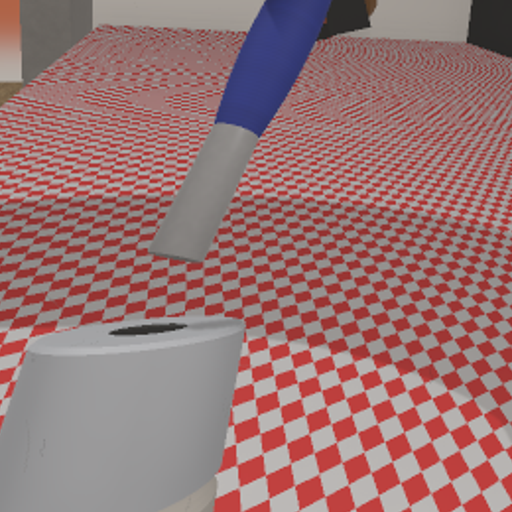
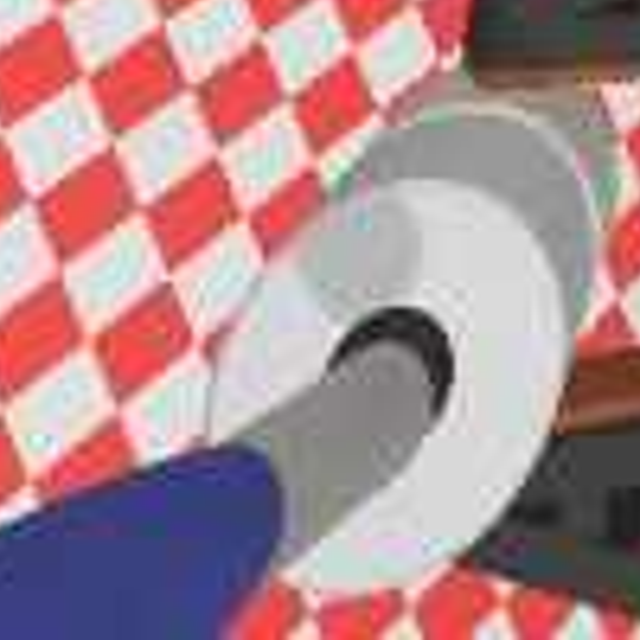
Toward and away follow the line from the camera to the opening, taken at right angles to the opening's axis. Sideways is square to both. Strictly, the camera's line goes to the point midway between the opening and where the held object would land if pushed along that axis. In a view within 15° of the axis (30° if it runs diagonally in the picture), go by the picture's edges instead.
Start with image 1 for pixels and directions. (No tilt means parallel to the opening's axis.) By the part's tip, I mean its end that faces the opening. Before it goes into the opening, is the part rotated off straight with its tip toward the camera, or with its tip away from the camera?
It's rotated with its tip toward the camera.
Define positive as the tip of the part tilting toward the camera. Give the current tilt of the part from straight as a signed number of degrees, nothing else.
6
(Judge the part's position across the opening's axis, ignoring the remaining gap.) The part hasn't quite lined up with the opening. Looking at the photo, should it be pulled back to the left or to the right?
It should be pulled back to the left.
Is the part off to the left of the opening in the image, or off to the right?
It's off to the right.
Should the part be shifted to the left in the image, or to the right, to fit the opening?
It should be shifted to the left.
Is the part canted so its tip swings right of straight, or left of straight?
Left
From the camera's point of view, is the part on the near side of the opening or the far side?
The near side.
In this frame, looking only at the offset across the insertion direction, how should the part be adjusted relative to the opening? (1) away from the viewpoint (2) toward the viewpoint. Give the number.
1
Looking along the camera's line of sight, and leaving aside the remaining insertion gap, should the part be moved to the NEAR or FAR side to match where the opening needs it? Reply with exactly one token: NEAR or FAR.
FAR
